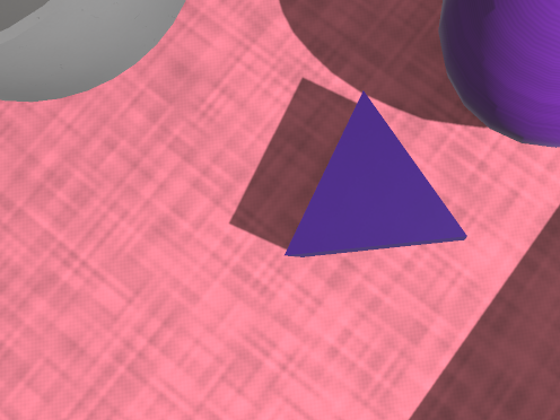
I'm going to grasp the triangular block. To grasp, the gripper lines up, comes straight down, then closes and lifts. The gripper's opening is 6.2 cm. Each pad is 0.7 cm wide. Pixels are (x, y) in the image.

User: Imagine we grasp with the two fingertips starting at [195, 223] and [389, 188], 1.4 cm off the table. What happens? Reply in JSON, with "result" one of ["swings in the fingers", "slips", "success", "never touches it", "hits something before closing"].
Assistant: {"result": "hits something before closing"}
